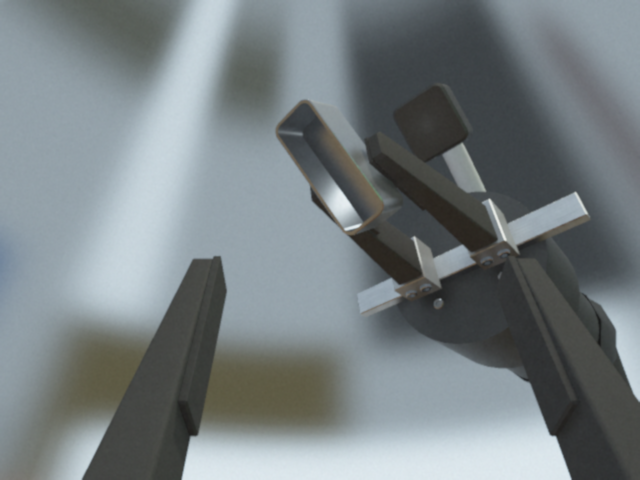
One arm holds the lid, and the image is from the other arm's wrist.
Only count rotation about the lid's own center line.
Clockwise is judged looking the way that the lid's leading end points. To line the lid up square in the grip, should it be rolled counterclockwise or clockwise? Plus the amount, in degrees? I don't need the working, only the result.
counterclockwise, 9 degrees
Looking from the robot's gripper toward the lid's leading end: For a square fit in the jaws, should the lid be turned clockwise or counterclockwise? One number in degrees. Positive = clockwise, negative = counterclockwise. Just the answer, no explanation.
-9
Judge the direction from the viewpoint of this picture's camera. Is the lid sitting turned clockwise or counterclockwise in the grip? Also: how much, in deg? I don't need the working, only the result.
counterclockwise, 9 degrees
